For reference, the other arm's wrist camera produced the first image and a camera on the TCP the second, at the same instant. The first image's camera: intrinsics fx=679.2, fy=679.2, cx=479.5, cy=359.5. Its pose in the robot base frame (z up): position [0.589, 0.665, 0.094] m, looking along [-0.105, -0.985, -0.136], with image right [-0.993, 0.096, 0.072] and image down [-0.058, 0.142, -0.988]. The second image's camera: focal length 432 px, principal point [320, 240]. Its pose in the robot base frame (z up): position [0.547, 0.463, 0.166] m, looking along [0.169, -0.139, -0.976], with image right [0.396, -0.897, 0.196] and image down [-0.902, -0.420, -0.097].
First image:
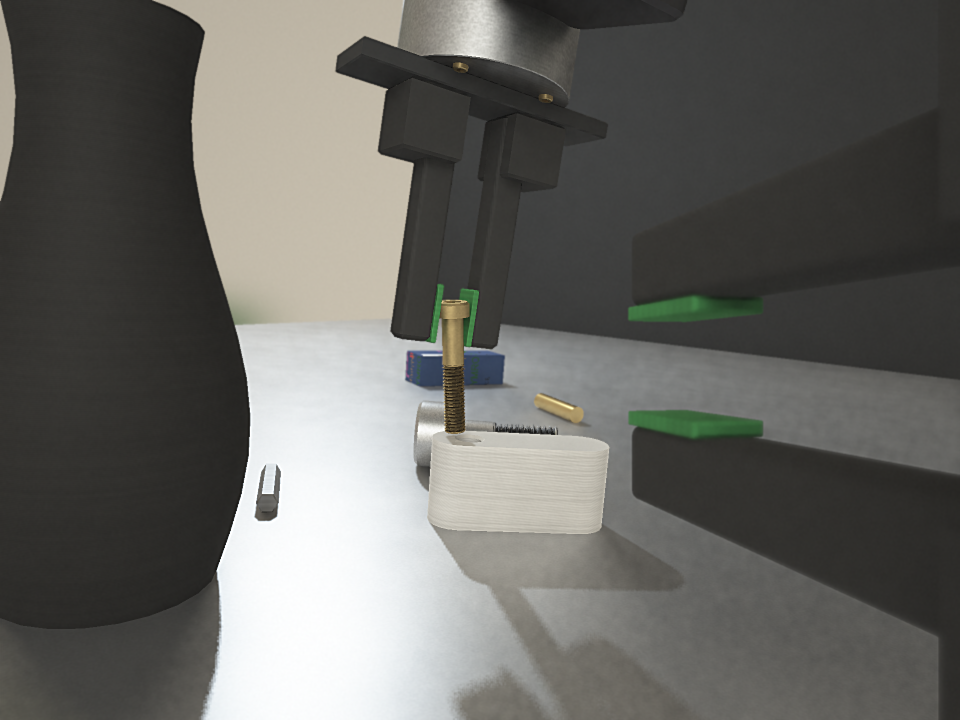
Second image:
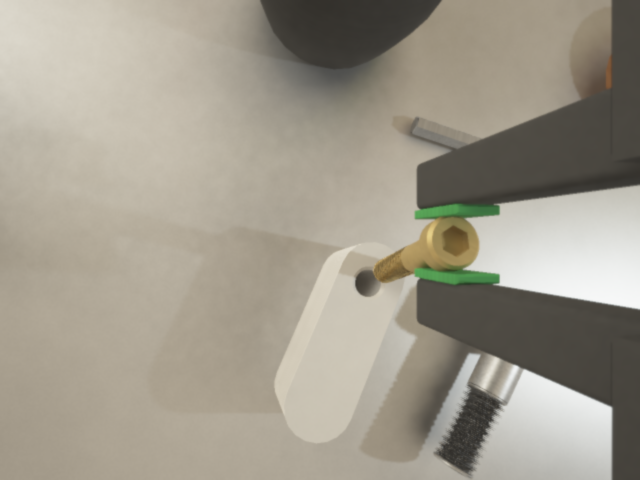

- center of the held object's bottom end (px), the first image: [455, 430]
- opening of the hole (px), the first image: [469, 438]
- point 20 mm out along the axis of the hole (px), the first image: [473, 384]
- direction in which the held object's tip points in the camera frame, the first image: [0.01, 0.98, 0.21]
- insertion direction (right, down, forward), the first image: [-0.07, 0.99, 0.14]
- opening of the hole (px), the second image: [369, 283]
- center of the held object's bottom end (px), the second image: [384, 271]
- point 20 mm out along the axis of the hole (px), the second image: [390, 283]
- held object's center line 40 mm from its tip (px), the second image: [439, 248]
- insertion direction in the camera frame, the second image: [-0.20, 0.10, 0.98]
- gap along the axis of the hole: 1.9 mm
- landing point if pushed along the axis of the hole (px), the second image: [382, 271]
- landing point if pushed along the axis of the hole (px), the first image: [454, 435]
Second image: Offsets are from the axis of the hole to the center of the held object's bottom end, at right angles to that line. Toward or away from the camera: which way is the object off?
Away from the camera
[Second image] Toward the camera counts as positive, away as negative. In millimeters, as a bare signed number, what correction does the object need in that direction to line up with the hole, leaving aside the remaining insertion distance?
4.8
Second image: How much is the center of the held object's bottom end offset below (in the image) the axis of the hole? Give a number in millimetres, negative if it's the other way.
-3.7
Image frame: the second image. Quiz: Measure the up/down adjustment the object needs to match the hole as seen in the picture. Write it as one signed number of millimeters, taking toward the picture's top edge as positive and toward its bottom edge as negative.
-3.7 mm
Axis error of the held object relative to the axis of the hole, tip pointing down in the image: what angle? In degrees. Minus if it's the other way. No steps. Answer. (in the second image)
6
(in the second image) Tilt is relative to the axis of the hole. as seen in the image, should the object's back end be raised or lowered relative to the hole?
it should be lowered.
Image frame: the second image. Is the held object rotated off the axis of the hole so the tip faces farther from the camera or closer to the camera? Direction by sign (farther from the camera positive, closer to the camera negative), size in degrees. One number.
1
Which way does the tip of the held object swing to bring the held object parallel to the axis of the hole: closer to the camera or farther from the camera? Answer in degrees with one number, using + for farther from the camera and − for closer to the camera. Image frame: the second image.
-1
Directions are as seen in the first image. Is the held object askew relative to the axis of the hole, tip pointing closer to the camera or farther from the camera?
farther
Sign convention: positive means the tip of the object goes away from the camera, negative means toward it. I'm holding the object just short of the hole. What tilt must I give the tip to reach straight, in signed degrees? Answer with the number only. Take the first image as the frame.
-4
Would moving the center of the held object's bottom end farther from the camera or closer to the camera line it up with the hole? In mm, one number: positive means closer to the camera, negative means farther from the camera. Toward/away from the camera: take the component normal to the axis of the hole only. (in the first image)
2.2
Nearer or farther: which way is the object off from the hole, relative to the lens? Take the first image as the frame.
Farther
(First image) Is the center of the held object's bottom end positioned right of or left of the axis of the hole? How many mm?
left, 5.7 mm
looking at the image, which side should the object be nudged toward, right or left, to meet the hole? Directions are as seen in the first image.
right
